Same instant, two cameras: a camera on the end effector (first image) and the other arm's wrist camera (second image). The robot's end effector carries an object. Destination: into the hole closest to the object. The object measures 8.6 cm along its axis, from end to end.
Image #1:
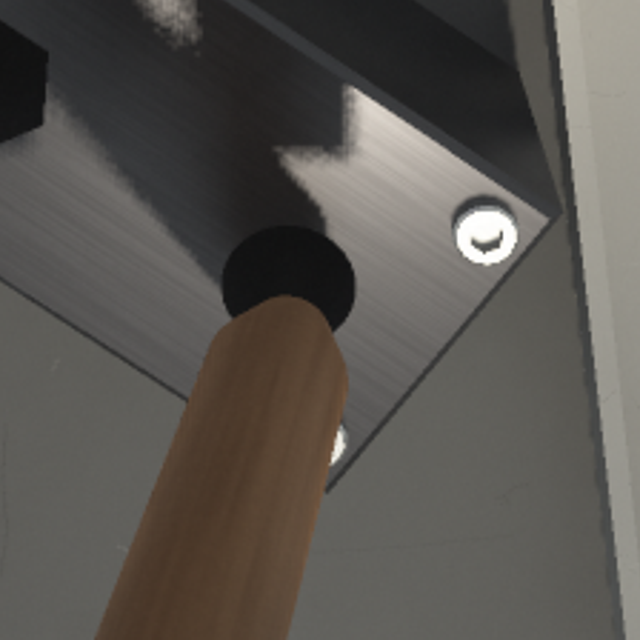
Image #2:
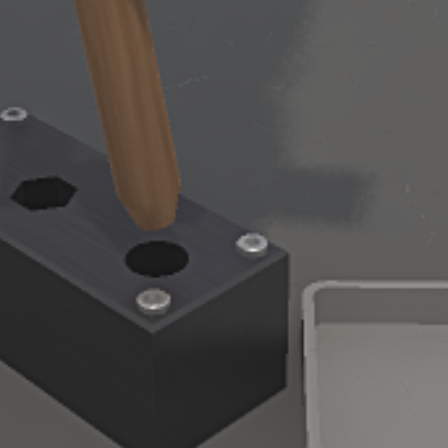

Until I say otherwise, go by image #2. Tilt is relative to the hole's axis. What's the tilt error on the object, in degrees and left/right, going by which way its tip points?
9° right

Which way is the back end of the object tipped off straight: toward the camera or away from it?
The back end is tipped away from the camera.

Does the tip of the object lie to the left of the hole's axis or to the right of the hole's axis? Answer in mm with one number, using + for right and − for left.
0.0

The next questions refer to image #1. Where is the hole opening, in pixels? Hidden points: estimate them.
(288, 287)

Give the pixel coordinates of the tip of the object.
(289, 334)

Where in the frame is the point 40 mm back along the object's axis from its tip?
(207, 590)

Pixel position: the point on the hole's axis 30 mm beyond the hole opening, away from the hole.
(291, 460)

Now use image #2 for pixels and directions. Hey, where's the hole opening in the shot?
(156, 258)

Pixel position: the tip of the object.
(155, 220)

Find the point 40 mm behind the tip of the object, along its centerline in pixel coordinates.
(116, 38)

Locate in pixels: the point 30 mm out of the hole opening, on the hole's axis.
(152, 131)

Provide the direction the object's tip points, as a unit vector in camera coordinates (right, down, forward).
[0.17, 0.85, 0.49]

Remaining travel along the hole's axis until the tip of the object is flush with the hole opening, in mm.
9.4 mm

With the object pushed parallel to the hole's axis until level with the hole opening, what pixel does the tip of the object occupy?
(157, 258)

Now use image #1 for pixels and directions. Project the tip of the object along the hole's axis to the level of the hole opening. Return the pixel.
(288, 286)
